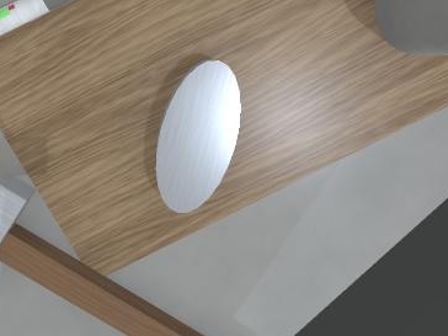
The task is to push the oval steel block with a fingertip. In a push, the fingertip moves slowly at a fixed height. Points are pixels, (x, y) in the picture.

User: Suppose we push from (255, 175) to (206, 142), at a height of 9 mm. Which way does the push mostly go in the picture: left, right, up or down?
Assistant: left

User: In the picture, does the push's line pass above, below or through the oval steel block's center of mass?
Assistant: Through it

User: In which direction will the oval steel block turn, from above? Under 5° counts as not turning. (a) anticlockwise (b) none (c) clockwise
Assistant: b
